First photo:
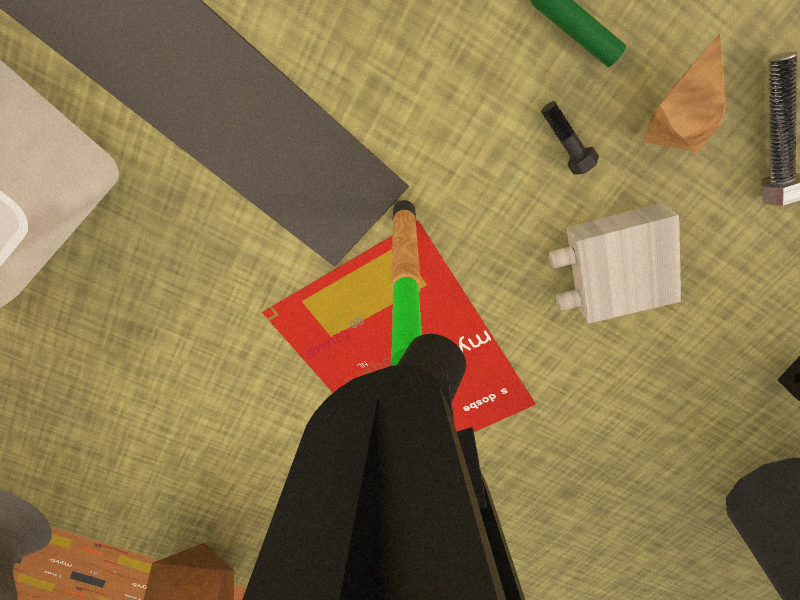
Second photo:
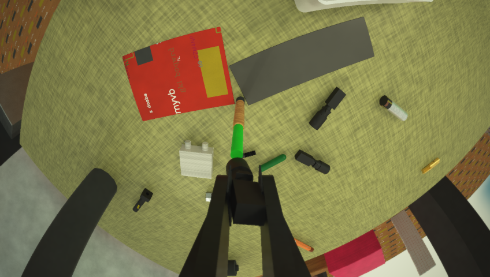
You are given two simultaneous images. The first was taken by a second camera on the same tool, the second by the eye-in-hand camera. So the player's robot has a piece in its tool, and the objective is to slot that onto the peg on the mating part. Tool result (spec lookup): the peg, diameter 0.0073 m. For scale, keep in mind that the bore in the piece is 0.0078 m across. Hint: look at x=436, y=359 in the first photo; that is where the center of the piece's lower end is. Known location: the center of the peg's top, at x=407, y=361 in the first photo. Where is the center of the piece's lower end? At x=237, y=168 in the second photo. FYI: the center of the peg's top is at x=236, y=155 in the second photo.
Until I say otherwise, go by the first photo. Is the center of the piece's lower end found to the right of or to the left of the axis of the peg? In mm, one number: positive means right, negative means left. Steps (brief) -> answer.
Leading end at x=436, y=359, peg at x=407, y=361
Gap along the axis ≈ 3.4 mm
Pushed straight on, it lands at x=435, y=350
Its miss has a component of 28.8 px right
Scale that way ≈ 4.46 px/mm
Offset = 28.8 / 4.46 = 6.5 mm
Answer: 6.5
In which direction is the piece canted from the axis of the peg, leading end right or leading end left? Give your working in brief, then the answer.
Leading end at x=436, y=359
10 mm back along its center line: x=421, y=387
If it were straight, that would be at x=439, y=388
The difference has a component of 17.8 px left
At about 5.0 px/mm, that's 17.8 / 5.0 = 3.6 mm
Its rear end leans asin(3.6 / 10) = 21° that way, so its leading end points right
Answer: right
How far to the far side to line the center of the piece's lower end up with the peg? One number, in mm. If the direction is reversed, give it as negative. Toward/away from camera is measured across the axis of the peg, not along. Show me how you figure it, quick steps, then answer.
The first photo: leading end at x=436, y=359, peg at x=407, y=361
The second photo: leading end at x=237, y=168, peg at x=236, y=155
Let g be the gap along the axis, d the offset away from the first photo's camera, and s the offset to the right in the first photo
s ≈ 6.5 mm
In the first photo it looks -0.3 mm out along the axis: 0.59 g + 0.81 d - 0.04 s = -0.3
In the second photo it looks 7.6 mm out along the axis: 0.56 g - 0.21 d + 0.8 s = 7.6
Solving: g = 3.4 mm, d = -2.5 mm
Answer: 2.5
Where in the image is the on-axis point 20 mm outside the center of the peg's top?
x=408, y=423
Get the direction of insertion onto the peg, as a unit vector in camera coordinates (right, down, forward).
[0.00, -0.49, 0.87]
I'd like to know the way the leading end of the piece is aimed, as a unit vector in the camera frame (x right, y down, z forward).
[0.36, -0.47, 0.81]
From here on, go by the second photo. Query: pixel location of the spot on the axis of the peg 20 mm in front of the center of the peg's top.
x=235, y=177
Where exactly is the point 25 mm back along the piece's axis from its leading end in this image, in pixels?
x=242, y=185
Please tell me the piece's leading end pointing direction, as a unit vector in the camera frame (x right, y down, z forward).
[-0.13, -0.17, 0.98]
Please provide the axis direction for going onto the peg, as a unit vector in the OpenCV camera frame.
[0.00, -0.49, 0.87]
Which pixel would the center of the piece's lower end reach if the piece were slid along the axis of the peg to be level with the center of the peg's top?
x=237, y=164
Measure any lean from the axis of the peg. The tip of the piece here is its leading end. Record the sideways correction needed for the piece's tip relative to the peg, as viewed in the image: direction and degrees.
Right, 6°
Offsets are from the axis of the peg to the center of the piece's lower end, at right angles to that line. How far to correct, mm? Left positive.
0.8 mm
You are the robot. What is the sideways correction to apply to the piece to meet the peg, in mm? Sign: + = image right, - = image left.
-0.8 mm
